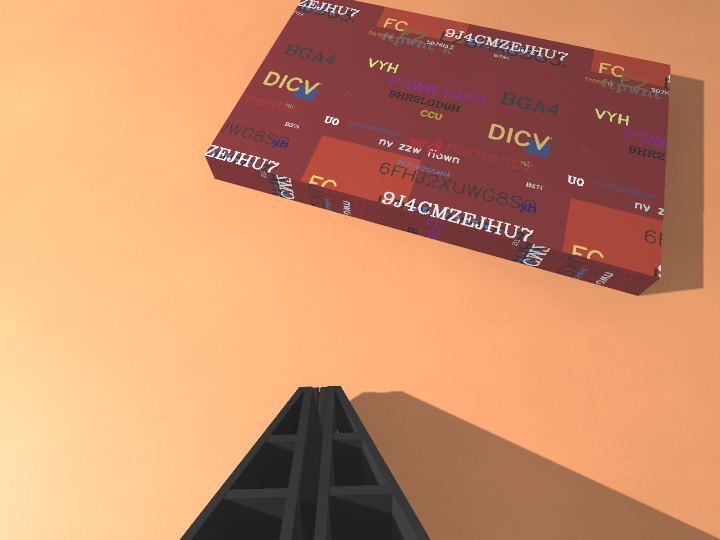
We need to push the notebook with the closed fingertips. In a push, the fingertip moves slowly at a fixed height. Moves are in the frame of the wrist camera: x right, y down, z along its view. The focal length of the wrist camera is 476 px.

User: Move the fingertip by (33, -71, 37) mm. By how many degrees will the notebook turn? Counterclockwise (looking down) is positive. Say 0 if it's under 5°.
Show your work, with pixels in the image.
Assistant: The push goes from (321, 406) to (428, 164).
In the image, it goes mostly up.
The center of mass is at (447, 120).
The push's line passes through the center of mass.
Pushing up, through the center of mass, slides it with almost no turn.
Answer: 0
